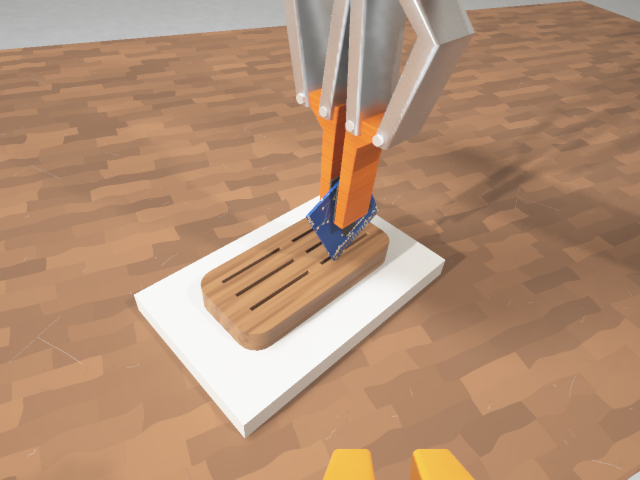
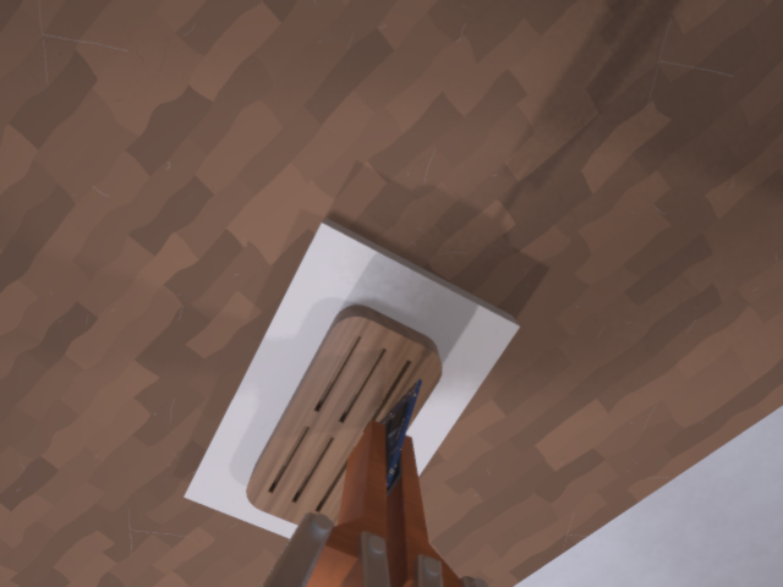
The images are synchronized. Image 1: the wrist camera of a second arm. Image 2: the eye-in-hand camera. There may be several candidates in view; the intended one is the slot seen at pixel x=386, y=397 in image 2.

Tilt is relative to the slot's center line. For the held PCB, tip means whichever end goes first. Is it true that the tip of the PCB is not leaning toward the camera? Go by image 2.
No
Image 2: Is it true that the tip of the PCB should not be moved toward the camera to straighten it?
Yes
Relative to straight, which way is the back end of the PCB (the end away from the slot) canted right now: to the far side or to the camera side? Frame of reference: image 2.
Far side
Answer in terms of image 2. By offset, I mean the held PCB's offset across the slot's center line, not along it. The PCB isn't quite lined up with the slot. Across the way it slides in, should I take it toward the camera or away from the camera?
away
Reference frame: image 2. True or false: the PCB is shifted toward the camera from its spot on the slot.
True
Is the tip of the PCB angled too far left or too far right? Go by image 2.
Too far right
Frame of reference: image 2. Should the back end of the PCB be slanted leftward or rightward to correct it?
It should be slanted rightward.
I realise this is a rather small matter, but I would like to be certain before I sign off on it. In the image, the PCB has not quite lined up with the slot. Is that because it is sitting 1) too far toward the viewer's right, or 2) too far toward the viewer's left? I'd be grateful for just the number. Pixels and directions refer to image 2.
1
